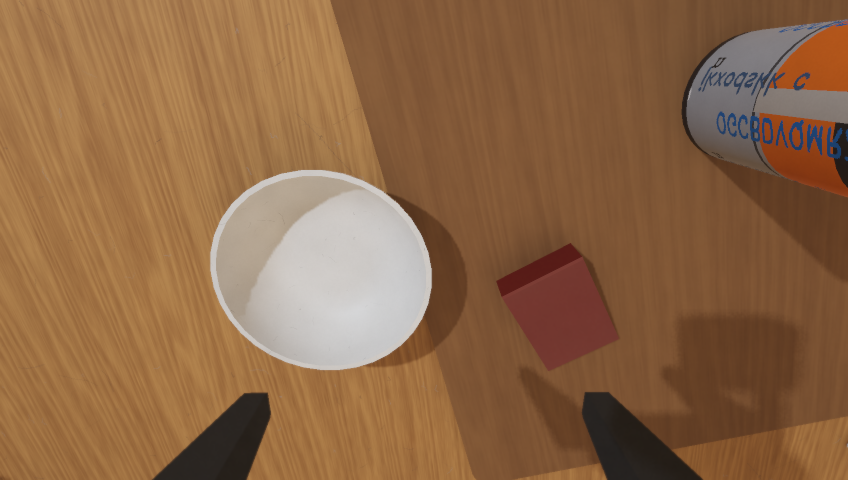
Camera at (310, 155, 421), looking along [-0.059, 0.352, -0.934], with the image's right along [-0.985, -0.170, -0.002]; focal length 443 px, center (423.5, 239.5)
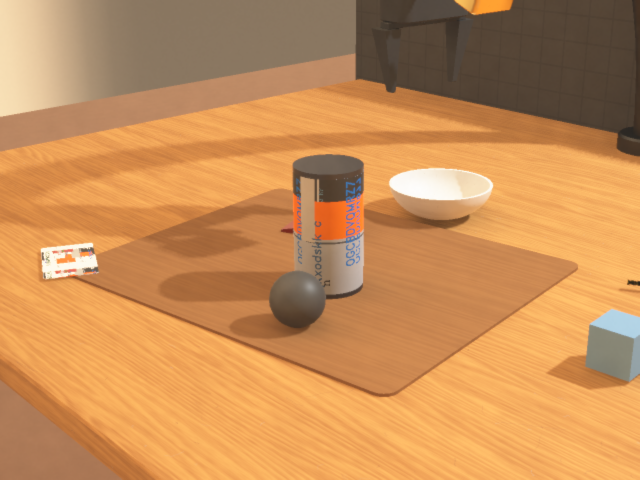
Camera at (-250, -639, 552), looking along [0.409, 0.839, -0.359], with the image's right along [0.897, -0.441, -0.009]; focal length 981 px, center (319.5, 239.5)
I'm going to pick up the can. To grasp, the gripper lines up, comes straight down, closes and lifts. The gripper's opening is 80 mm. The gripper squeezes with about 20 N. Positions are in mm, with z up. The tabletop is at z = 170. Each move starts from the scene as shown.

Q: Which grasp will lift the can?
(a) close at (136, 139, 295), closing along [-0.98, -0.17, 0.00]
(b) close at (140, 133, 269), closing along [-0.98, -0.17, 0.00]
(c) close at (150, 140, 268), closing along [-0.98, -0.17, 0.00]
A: (b)

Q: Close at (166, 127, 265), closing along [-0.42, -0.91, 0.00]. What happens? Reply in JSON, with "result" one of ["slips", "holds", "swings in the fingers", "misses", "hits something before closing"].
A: {"result": "slips"}

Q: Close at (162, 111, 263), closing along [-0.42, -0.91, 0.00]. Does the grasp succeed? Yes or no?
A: No

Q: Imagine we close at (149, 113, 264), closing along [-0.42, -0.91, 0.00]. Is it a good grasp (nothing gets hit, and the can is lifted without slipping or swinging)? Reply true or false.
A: false

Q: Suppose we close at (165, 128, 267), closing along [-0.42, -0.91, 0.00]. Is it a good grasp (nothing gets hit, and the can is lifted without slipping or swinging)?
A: No

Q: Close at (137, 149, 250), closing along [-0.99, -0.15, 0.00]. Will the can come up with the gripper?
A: Yes.

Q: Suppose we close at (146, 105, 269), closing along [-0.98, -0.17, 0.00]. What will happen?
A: It slips out as the fingers close.
